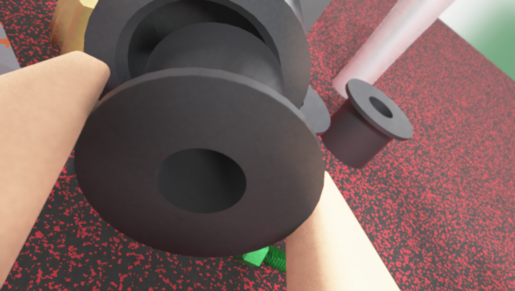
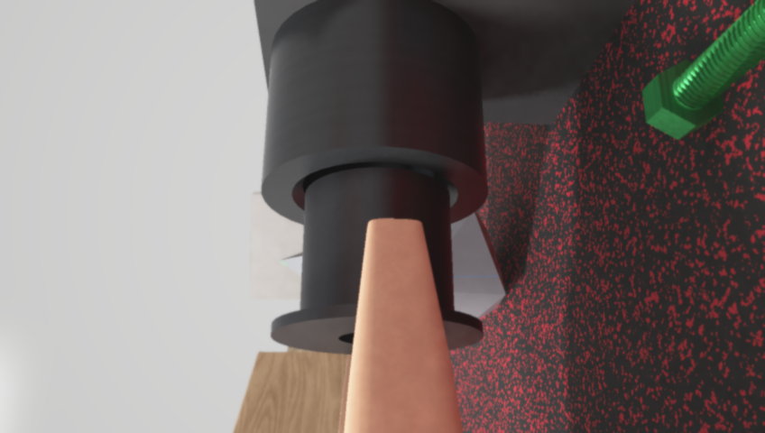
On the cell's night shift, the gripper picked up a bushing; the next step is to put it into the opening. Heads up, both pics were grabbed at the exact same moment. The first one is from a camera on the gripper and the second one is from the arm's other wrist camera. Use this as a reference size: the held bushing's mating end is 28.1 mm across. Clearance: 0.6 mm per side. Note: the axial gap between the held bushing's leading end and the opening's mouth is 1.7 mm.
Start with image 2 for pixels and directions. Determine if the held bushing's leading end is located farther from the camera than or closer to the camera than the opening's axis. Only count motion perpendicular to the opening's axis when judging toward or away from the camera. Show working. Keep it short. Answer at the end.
Image 2: leading end at (377, 198), opening at (374, 198)
Image 1: leading end at (214, 88), opening at (198, 74)
Let g be the gap along the axis, d the offset away from image 2's camera, and s the offset to the right in image 2
s ≈ 0.5 mm
In image 2 it looks 0.0 mm out along the axis: 0.92 g + 0.39 d = 0.0
In image 1 it looks 3.7 mm across the axis (right is positive): -0.97 d - 0.22 s = 3.7
Solving: g = 1.7 mm, d = -3.9 mm
So: closer

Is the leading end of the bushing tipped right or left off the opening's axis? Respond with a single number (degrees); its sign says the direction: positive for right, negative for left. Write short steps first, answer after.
Leading end at (377, 198)
10 mm back along its center line: (377, 246)
If it were straight, that would be at (377, 246)
The difference has a component of 0.0 px right
At about 5.28 px/mm, that's 0.0 / 5.28 = 0.0 mm
Its tail end leans asin(0.0 / 10) = 0° that way
So: 0

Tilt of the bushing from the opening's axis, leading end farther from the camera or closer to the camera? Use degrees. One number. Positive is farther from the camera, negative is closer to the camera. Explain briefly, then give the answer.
If it were straight, the bushing would be seen about 67° from end-on
It's seen about 67° from end-on
Its tail end leans 67 - 67 = 0°
So: 0
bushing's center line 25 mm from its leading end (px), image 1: (202, 172)
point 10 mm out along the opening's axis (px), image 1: (193, 101)
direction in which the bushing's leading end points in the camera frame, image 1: [0.00, -0.64, 0.77]
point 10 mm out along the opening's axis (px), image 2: (374, 245)
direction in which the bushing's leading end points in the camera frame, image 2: [0.00, -0.93, 0.36]
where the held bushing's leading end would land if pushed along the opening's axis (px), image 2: (377, 190)
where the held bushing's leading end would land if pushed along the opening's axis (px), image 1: (215, 83)

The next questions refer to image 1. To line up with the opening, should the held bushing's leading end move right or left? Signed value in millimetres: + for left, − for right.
3.6

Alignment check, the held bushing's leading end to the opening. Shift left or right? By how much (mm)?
left, 3.6 mm

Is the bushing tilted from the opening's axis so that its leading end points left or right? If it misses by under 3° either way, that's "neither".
neither
